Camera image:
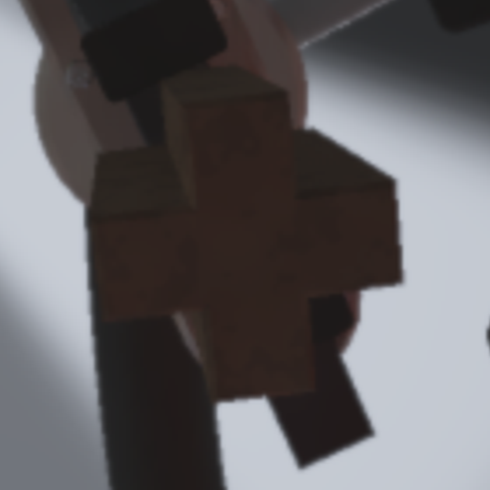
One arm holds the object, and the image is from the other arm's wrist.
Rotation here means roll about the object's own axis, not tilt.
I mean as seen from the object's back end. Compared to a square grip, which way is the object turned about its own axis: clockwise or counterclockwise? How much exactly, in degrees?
Counterclockwise, 19°

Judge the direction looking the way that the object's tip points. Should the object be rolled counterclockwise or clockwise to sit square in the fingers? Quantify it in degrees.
Clockwise, 19°
